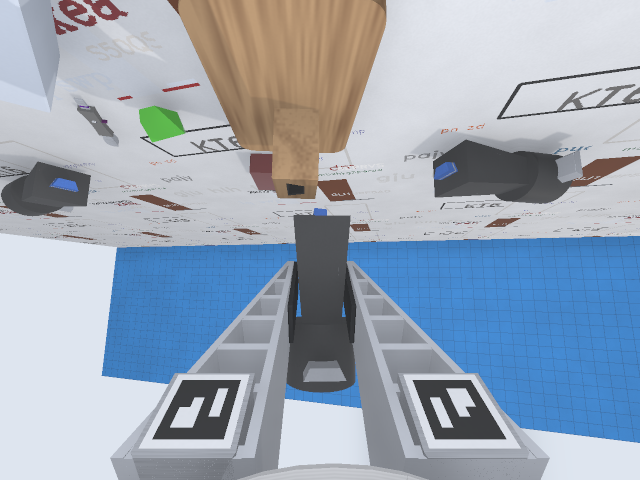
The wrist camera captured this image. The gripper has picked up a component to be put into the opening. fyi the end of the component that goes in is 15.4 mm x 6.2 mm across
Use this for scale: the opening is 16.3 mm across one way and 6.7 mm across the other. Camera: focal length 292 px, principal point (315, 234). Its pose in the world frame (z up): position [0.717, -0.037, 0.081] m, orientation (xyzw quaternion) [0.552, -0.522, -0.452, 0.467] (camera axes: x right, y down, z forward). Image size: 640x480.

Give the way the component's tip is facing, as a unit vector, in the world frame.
[-0.01, 0.01, -1.00]
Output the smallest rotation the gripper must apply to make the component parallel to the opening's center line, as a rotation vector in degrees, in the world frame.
[-1, -1, 0]
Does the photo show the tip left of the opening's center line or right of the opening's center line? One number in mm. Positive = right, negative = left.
11.2
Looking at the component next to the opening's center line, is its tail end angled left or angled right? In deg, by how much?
1° right
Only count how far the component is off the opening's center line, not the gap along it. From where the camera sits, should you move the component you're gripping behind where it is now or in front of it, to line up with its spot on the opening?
In front
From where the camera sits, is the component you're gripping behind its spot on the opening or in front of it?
Behind
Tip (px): (319, 211)
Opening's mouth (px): (295, 190)
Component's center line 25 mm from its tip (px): (319, 263)
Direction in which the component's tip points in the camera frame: [0.00, -0.99, 0.17]
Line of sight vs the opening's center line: 73°
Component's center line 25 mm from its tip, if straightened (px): (319, 263)
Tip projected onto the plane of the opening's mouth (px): (319, 198)
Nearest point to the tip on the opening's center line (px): (295, 204)
